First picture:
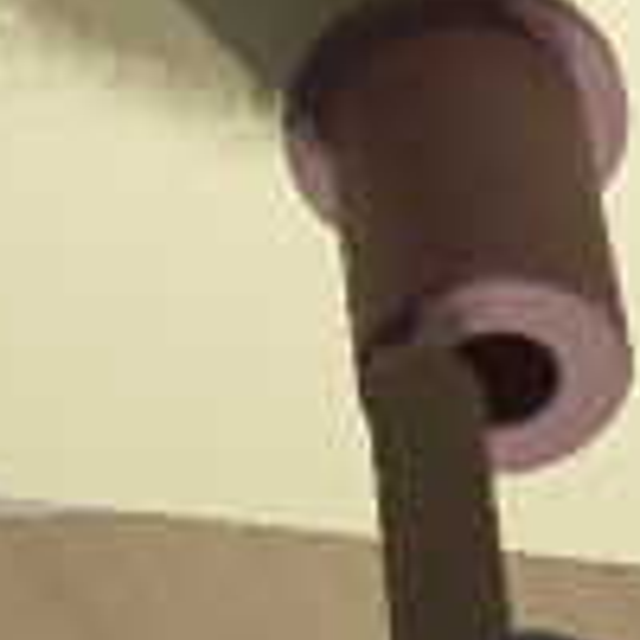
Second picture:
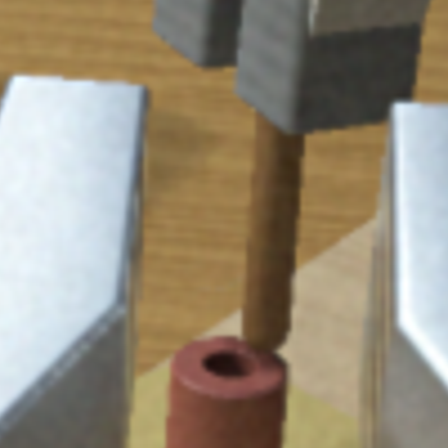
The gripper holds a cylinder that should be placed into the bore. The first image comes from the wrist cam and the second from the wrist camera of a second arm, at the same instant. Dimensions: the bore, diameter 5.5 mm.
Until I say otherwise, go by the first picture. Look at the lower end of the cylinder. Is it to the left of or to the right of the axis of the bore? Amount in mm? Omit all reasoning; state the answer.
3 mm left
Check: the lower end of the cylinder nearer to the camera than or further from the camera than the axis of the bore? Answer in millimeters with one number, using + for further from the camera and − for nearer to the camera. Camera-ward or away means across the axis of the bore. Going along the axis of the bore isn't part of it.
-2
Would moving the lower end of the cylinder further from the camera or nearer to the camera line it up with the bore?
further
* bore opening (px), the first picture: (496, 382)
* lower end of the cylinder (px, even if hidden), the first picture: (420, 365)
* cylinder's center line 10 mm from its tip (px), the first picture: (439, 529)
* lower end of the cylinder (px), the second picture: (264, 349)
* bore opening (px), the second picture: (230, 363)
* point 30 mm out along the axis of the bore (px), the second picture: (252, 89)
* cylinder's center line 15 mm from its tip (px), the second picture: (274, 214)
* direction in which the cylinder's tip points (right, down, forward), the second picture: [-0.07, 0.93, 0.35]
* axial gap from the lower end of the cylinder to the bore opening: 1 mm
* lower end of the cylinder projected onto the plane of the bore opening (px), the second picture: (263, 356)
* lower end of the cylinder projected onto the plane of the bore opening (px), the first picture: (418, 352)
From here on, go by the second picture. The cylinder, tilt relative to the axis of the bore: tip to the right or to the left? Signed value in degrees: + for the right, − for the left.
+0.7
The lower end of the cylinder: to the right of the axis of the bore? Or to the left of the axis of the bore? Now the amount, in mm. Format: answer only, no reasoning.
3 mm right
